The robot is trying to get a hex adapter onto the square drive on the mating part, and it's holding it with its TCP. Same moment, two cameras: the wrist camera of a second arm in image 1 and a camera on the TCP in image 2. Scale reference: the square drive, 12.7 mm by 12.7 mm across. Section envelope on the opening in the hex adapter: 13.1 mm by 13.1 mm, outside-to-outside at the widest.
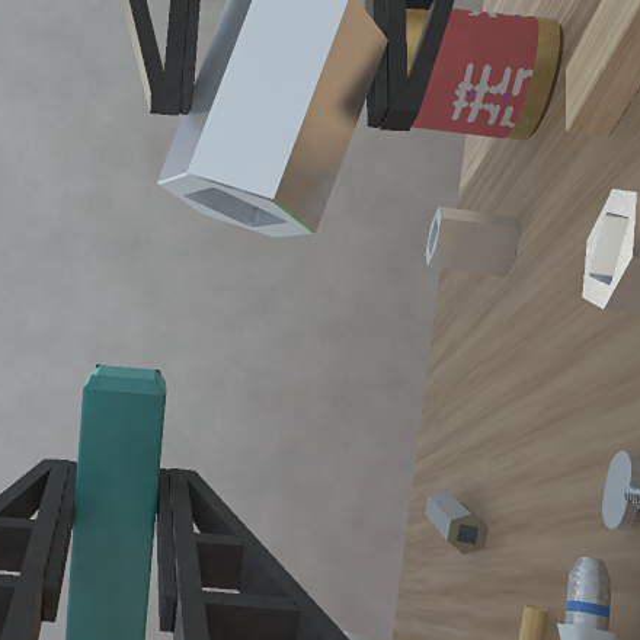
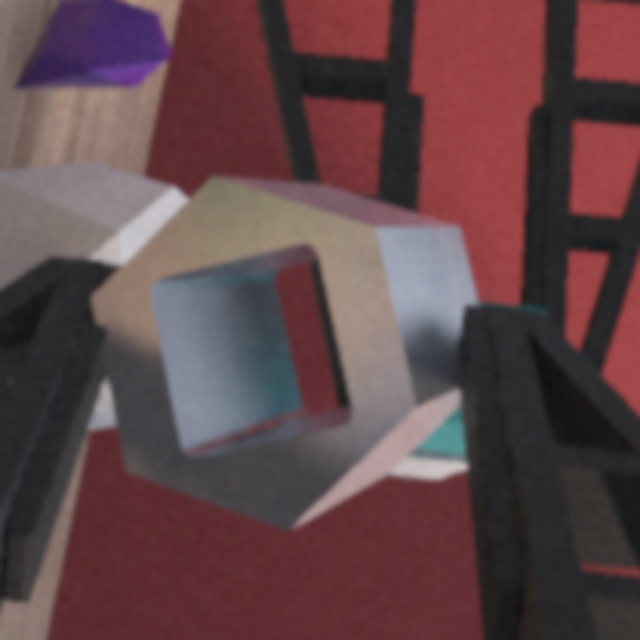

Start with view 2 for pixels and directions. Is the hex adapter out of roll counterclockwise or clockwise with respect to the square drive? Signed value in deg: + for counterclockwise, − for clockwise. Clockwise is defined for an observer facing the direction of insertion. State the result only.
18
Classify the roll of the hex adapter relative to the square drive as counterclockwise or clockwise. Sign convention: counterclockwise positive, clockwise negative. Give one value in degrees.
18
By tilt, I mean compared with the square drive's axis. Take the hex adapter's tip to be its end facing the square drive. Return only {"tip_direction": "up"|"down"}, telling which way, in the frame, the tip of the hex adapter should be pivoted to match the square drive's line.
{"tip_direction": "down"}
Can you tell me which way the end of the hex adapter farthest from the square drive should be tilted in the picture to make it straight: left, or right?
Right
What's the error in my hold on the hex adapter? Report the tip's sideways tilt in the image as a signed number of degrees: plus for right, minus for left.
17°
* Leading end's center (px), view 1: (234, 208)
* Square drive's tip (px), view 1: (126, 372)
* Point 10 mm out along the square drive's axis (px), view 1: (131, 309)
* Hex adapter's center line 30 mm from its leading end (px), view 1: (302, 26)
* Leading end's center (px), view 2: (357, 327)
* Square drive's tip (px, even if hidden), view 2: (484, 361)
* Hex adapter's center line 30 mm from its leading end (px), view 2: (255, 349)
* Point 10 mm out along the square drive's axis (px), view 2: (496, 352)
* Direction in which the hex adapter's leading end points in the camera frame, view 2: [0.24, 0.10, 0.96]
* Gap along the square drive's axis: 27 mm
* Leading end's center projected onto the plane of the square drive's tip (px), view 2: (345, 354)
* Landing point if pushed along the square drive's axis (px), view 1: (217, 378)
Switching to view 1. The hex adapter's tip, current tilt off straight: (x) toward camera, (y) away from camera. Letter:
x
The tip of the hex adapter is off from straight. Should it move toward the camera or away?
away
